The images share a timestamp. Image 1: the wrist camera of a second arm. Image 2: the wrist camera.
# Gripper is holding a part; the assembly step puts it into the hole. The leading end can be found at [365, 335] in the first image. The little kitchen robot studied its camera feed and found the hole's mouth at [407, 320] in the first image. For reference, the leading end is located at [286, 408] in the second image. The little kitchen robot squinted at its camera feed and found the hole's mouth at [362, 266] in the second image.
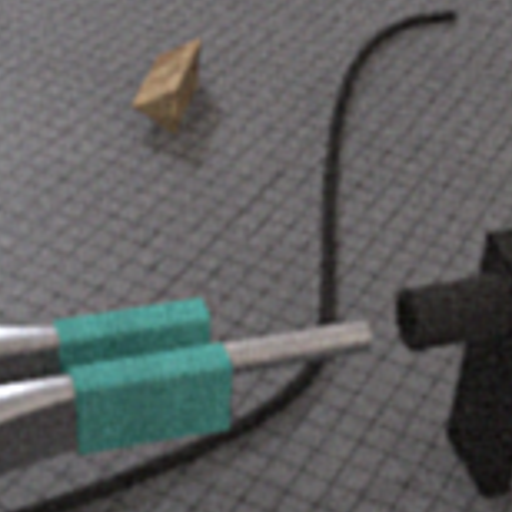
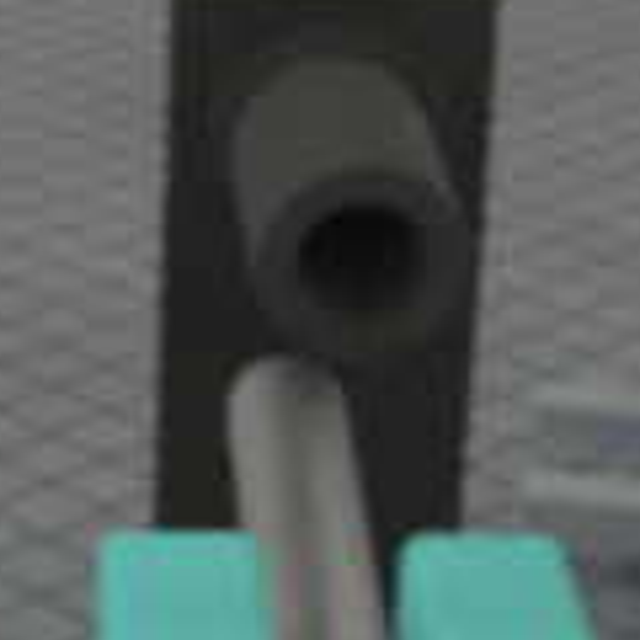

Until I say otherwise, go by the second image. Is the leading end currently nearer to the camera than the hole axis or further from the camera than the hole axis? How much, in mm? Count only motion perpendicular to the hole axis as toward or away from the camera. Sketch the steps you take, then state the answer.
The second image: leading end at [286, 408], hole at [362, 266]
The first image: leading end at [365, 335], hole at [407, 320]
Let g be the gap along the axis, d the offset away from the second image's camera, and s the offset to the right in the second image
s ≈ -7.3 mm
In the second image it looks 7.9 mm out along the axis: 0.38 g + 0.92 d + 0.04 s = 7.9
In the first image it looks 10.5 mm out along the axis: 0.92 g + 0.18 d - 0.34 s = 10.5
Solving: g = 7.6 mm, d = 5.8 mm
So: 5.8 mm further

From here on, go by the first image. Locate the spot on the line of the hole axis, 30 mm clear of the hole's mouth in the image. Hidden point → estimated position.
[287, 342]

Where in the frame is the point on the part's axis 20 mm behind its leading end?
[286, 349]

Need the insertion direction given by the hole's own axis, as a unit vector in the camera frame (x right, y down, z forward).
[0.94, -0.13, 0.30]

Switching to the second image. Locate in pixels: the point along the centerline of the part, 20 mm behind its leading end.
[305, 542]

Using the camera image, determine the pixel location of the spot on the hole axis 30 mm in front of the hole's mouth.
[412, 448]

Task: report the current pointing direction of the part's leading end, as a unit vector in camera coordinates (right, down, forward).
[0.03, -0.33, 0.94]

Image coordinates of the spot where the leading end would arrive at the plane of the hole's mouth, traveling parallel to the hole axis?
[278, 364]

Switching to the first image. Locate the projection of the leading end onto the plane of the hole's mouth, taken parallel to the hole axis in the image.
[394, 330]
